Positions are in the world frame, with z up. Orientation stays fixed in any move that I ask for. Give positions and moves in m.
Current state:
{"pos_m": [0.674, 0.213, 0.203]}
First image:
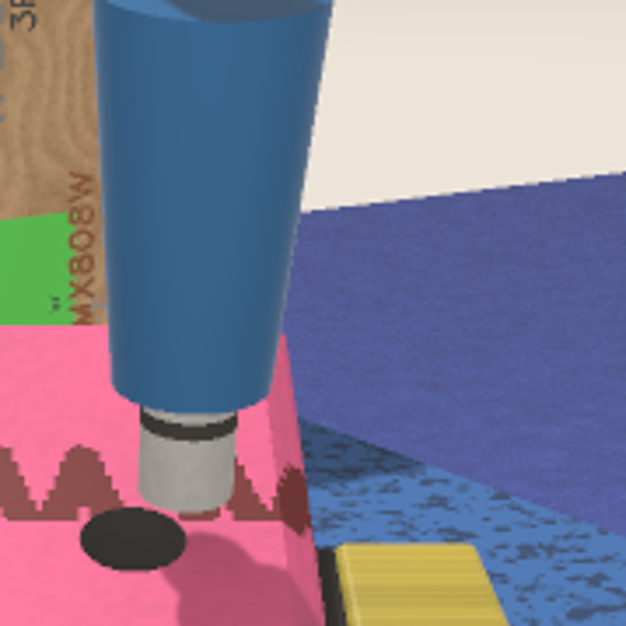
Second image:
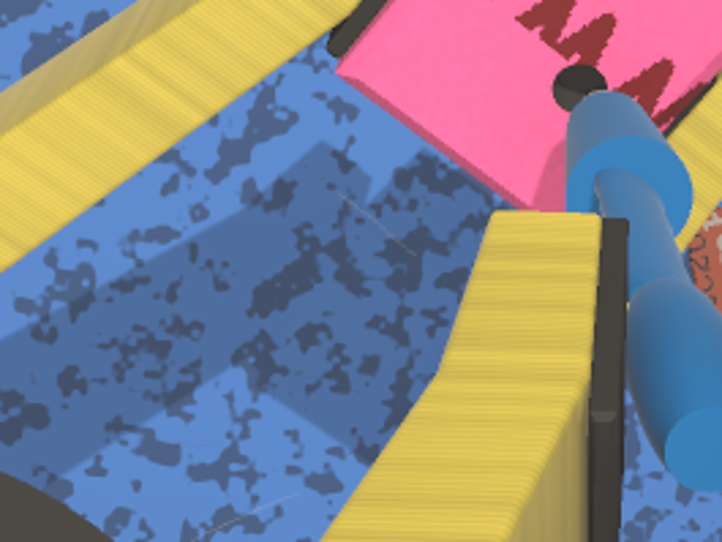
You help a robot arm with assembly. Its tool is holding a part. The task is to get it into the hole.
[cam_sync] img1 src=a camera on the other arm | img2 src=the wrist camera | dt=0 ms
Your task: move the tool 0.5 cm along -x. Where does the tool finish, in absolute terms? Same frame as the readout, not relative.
[0.669, 0.213, 0.203]
